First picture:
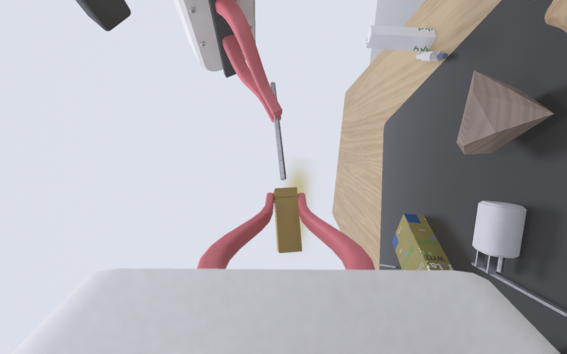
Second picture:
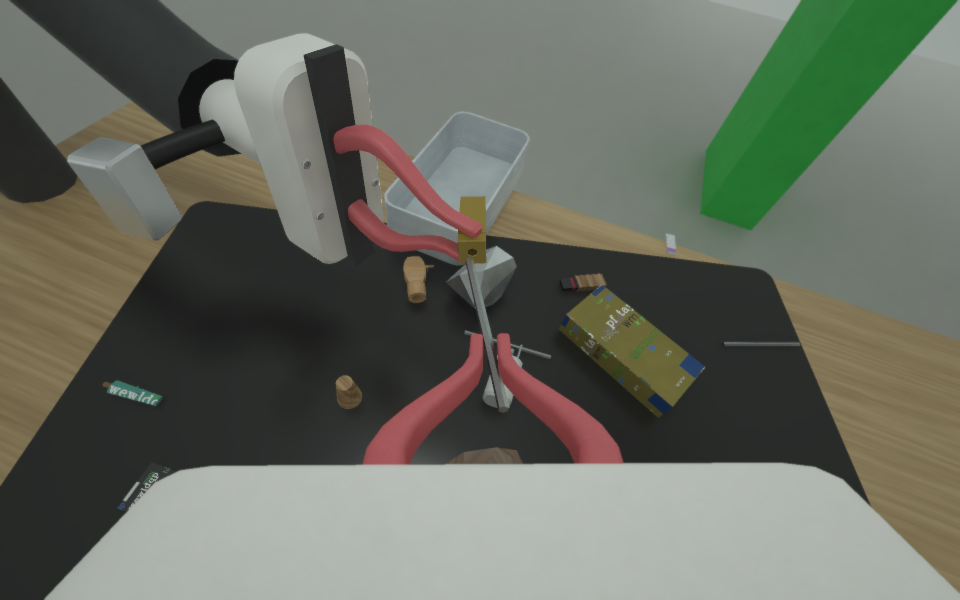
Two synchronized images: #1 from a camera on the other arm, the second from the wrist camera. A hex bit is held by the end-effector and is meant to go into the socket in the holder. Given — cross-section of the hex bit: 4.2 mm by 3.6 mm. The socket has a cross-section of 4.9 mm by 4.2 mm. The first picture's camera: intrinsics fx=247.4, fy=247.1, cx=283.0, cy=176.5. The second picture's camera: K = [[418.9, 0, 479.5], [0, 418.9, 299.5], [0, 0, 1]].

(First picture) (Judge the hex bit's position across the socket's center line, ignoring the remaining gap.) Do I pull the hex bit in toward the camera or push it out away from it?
Push it out away from the camera, 1 mm.
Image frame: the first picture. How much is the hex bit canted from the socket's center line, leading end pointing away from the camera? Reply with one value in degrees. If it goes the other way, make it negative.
-10
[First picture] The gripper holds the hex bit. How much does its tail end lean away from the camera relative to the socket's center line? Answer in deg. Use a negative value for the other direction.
+10
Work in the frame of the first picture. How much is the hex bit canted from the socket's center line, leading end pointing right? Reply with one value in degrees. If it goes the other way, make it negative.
+2
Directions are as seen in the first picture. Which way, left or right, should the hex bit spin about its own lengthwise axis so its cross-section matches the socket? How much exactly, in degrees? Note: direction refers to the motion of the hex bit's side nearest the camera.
Unclear from this view: probably between 5° right and 41° right. I'd look again from closer, or from another side.
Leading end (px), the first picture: [283, 179]
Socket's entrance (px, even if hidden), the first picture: [284, 189]
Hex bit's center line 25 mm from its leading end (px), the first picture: [279, 147]
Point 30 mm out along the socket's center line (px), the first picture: [281, 147]
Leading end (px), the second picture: [469, 260]
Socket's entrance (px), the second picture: [472, 252]
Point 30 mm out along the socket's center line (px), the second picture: [470, 294]
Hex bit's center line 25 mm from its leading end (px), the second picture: [477, 295]
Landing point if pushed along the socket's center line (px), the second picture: [469, 251]
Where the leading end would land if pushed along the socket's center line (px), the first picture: [284, 189]
